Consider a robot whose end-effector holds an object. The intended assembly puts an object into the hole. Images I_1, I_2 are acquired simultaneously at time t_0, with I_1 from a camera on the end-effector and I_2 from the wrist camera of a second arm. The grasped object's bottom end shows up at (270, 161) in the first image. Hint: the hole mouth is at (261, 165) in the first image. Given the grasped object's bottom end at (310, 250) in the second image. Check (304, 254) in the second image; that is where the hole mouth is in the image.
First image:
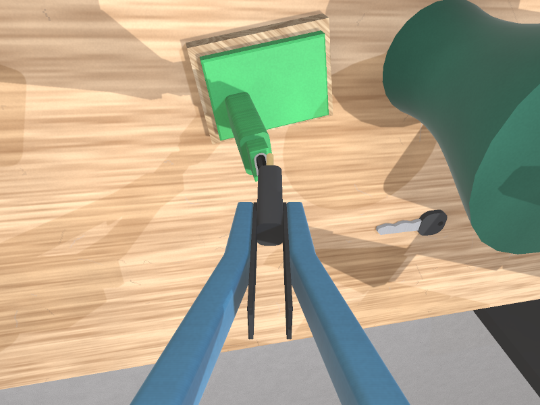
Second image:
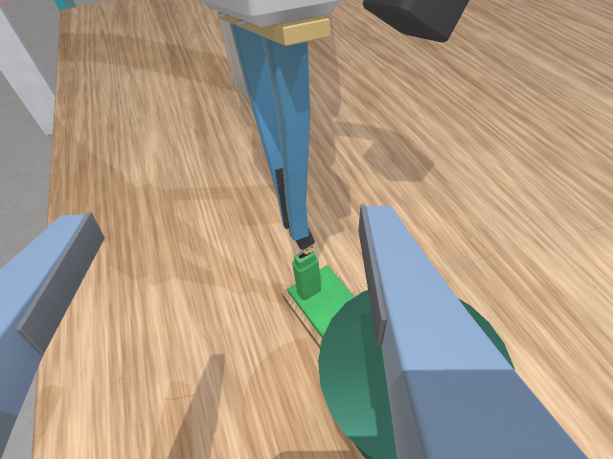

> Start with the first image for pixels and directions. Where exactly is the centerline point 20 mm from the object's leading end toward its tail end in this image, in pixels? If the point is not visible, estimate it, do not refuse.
(270, 206)
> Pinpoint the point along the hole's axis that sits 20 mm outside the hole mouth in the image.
(275, 199)
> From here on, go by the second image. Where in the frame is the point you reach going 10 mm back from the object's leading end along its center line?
(305, 240)
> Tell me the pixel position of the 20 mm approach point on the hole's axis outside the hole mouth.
(302, 235)
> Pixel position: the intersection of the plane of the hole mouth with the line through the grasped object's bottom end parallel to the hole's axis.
(310, 254)
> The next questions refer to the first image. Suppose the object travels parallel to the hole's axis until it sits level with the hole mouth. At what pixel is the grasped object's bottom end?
(267, 155)
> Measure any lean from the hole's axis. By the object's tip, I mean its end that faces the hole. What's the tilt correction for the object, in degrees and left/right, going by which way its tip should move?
16° left
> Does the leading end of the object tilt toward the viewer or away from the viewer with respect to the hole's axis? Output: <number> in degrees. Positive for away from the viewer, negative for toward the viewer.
-7
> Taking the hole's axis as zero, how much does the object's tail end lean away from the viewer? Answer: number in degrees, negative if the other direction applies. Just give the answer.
7
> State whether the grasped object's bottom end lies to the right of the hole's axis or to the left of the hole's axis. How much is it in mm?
3.1 mm right
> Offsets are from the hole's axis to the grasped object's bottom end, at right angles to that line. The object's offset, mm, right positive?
3.1 mm
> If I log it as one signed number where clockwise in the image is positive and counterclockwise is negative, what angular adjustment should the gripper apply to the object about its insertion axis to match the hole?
-7°
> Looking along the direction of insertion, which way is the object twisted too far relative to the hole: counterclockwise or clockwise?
clockwise
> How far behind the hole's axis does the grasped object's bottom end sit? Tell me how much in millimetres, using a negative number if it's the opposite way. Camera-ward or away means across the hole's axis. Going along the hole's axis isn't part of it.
-3.0
